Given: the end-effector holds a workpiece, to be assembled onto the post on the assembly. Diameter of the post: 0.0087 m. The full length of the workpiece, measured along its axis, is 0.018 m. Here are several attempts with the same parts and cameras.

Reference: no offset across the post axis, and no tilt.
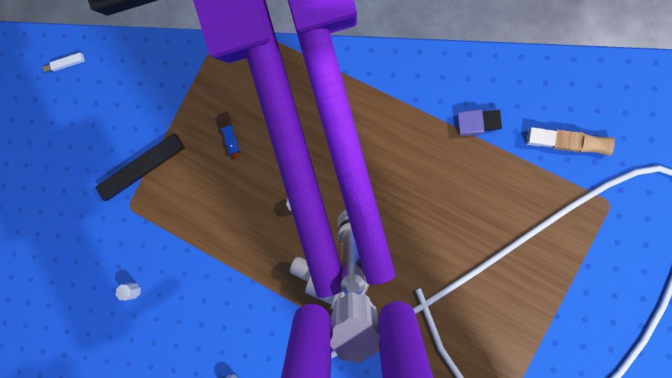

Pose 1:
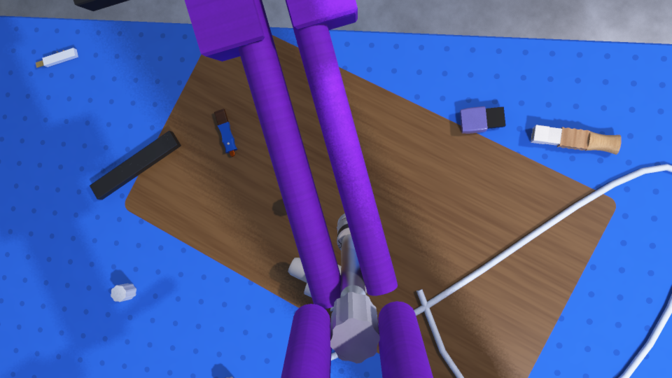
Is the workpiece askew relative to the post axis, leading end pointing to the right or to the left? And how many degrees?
0°
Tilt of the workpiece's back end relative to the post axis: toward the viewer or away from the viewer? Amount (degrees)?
0°
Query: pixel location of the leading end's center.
[353, 312]
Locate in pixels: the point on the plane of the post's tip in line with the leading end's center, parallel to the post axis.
[353, 299]
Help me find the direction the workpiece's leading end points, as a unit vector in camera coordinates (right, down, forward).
[0.02, -0.24, 0.97]
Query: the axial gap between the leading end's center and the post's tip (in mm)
9.7

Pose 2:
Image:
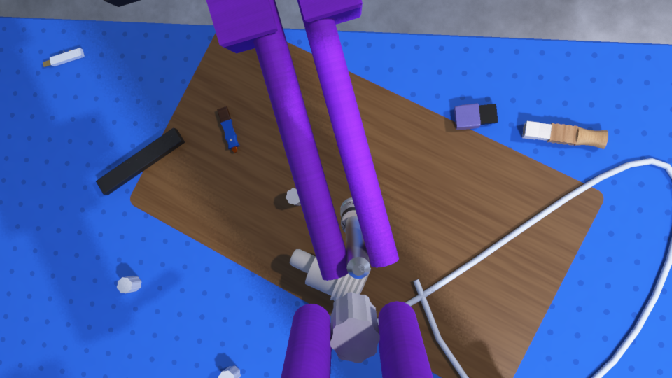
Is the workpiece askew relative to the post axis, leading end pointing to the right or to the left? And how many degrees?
0°
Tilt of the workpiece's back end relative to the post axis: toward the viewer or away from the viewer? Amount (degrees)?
0°
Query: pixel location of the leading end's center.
[353, 312]
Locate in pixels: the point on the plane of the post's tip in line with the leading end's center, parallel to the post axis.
[351, 279]
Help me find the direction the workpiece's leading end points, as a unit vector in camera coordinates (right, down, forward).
[0.01, -0.23, 0.97]
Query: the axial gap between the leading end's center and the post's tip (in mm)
28.1
